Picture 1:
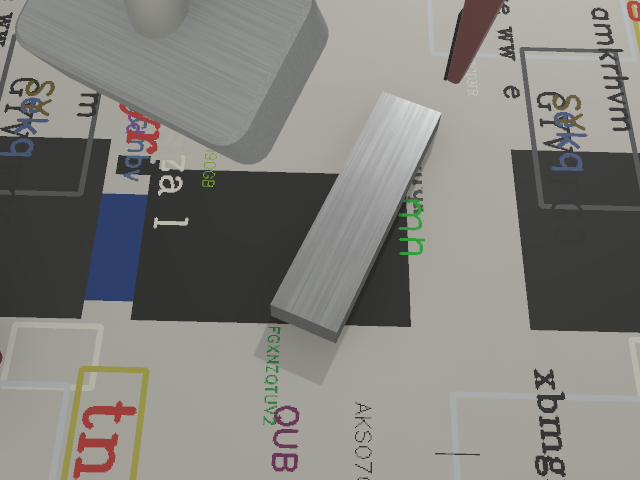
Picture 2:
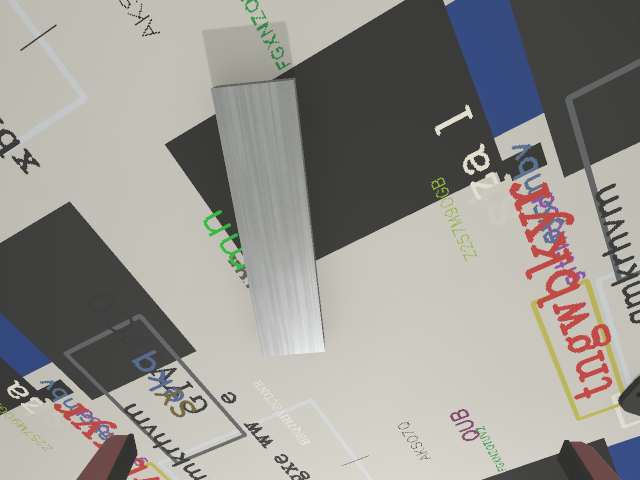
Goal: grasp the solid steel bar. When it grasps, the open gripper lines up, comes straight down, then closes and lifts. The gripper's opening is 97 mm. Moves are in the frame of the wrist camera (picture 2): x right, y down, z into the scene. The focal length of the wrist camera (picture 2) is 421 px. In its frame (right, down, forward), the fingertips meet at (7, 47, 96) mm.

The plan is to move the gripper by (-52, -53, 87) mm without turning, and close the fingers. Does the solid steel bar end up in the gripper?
Yes.

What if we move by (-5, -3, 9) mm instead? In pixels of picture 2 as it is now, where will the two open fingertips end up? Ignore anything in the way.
(131, 414) and (519, 420)
